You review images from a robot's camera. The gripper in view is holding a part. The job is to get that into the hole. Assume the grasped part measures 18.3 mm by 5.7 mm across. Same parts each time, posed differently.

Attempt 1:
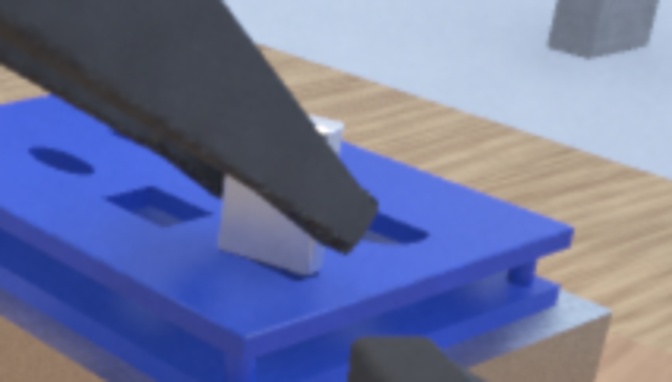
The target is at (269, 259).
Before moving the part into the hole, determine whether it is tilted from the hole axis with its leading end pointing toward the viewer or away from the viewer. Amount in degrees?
0°
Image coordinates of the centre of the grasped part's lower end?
(268, 258)
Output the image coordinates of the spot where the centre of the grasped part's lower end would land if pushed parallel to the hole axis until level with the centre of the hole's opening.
(268, 259)
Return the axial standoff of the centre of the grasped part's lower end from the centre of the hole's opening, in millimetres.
0.2

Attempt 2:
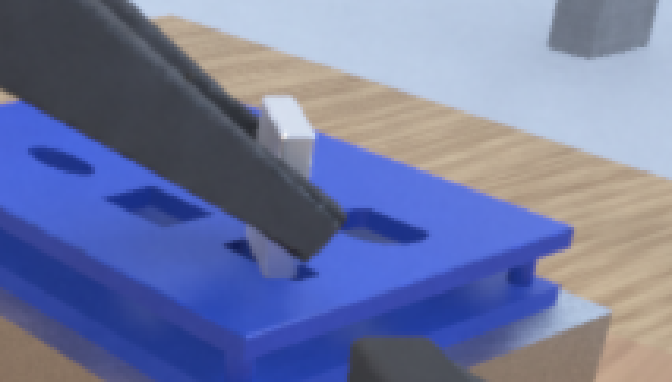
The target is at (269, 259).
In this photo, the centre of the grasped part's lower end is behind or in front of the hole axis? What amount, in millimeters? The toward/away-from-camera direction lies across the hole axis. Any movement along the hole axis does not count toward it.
0.2 mm behind
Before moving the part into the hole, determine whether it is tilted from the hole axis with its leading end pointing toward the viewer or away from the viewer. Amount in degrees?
3° away
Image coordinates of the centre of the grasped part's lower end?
(269, 255)
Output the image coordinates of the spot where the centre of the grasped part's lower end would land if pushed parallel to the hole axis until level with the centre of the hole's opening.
(269, 258)
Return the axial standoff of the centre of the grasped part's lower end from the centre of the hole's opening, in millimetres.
0.6

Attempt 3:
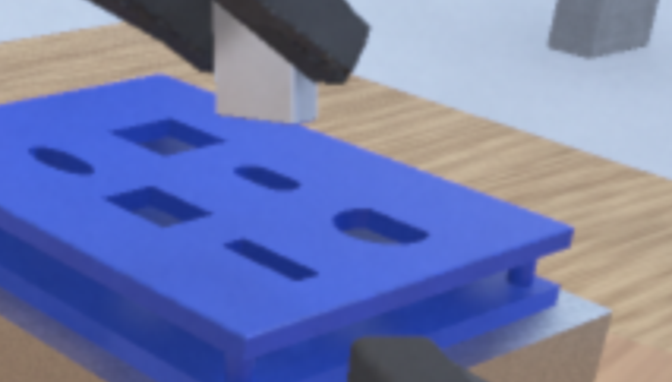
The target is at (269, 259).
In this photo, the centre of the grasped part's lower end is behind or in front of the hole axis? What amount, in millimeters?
4.1 mm in front
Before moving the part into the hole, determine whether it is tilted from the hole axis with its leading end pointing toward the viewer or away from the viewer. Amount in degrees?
7° toward
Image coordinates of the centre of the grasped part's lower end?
(265, 118)
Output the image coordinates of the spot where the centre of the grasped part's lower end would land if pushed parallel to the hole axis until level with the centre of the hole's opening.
(246, 265)
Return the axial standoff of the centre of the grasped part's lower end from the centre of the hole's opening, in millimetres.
26.5

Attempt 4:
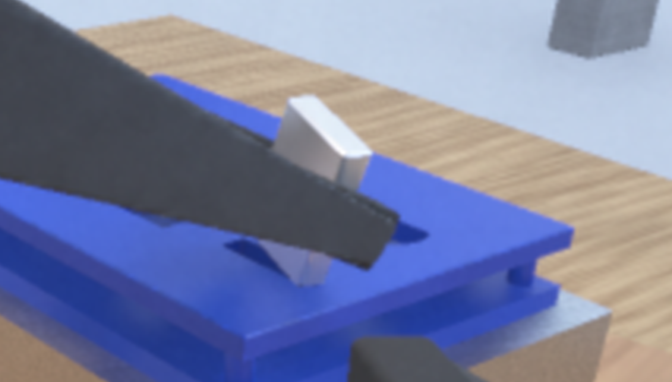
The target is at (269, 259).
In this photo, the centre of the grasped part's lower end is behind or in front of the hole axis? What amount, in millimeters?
3.0 mm in front
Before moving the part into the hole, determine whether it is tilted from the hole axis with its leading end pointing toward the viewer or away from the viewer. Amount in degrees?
9° away
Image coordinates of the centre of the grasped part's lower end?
(284, 256)
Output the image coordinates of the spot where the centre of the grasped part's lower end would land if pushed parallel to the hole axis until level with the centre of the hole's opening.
(282, 267)
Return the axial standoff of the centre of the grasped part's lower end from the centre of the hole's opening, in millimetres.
2.1

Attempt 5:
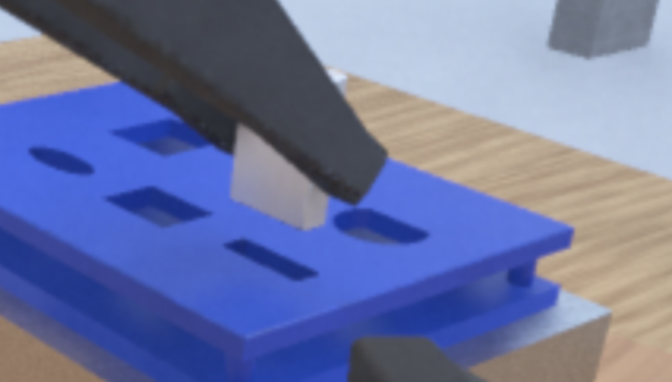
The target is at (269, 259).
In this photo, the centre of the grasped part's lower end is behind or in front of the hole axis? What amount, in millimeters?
0.0 mm
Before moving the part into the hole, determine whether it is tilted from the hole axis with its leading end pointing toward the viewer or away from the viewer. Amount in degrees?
0°
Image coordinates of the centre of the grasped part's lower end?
(276, 212)
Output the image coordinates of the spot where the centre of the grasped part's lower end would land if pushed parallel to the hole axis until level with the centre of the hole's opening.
(269, 259)
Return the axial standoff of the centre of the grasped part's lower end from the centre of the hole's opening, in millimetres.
8.8

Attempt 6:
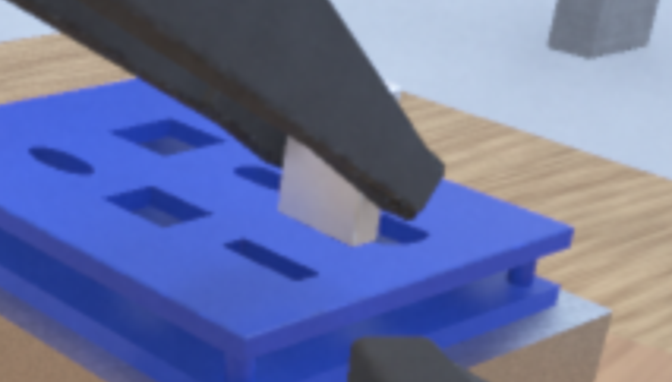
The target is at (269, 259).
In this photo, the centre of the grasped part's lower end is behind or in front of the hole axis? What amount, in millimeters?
7.4 mm in front
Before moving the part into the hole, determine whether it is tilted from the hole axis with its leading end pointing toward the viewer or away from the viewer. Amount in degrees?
0°
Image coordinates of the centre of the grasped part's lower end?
(324, 226)
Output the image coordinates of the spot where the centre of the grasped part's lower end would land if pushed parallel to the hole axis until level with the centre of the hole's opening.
(316, 281)
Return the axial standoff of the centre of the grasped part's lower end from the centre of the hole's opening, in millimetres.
10.1

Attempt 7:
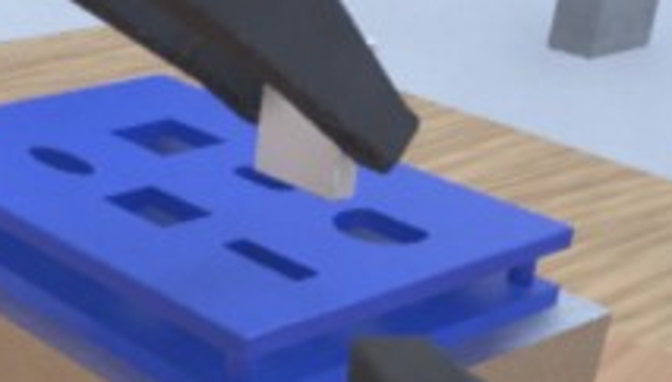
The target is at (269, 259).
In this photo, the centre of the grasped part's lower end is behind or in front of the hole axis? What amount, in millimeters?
3.7 mm in front
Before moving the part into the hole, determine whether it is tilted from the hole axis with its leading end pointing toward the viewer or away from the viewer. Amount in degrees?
0°
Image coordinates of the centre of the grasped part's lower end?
(302, 183)
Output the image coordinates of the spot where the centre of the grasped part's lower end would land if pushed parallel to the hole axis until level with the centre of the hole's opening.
(290, 269)
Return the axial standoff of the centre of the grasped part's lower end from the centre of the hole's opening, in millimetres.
15.9

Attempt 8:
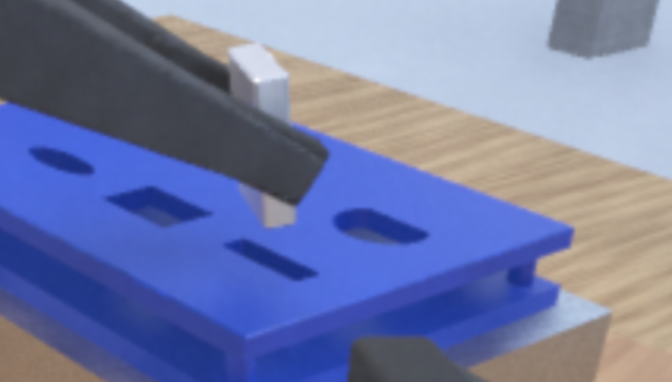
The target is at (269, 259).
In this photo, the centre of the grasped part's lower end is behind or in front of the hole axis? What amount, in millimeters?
1.6 mm in front
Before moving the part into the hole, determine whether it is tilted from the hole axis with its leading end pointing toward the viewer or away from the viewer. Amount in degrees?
4° away
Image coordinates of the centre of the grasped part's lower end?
(267, 207)
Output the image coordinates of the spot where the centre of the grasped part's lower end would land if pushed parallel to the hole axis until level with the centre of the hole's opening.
(260, 261)
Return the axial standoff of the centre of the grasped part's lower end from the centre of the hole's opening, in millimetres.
10.2
